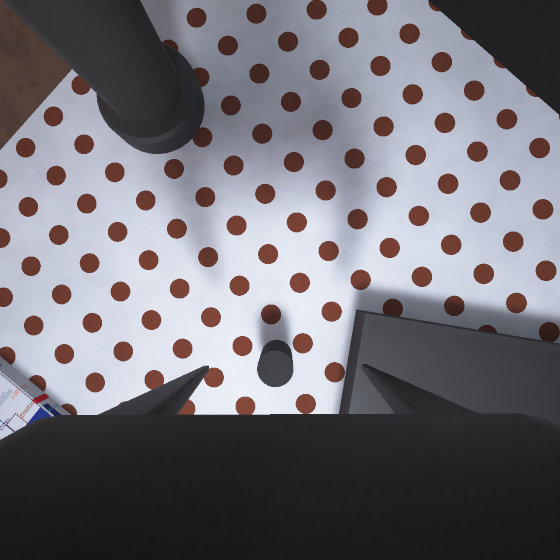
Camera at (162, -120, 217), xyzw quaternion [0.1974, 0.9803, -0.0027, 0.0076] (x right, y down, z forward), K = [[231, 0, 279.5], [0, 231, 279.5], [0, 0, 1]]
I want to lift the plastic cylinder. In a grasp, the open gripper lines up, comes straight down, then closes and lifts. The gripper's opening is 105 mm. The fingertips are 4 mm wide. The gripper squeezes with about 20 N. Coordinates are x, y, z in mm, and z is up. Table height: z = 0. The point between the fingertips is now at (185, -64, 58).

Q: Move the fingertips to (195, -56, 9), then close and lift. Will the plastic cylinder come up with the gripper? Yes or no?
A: Yes

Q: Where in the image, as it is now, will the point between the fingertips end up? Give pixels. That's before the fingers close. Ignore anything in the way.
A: (277, 360)

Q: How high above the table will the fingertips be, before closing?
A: 9 mm

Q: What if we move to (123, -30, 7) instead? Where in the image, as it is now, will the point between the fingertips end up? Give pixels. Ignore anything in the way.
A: (361, 355)

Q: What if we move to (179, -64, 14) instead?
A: (291, 346)

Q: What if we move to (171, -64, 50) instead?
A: (302, 355)

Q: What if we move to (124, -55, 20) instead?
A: (354, 333)

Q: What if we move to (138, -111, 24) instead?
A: (315, 279)

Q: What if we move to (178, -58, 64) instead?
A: (297, 375)
